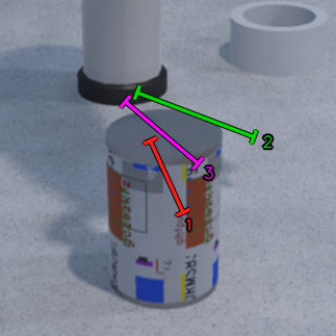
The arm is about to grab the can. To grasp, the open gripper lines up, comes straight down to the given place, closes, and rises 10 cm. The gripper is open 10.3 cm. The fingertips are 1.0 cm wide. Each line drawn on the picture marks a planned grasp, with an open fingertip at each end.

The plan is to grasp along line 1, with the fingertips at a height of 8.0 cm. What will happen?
It's held firmly, and lifts cleanly.
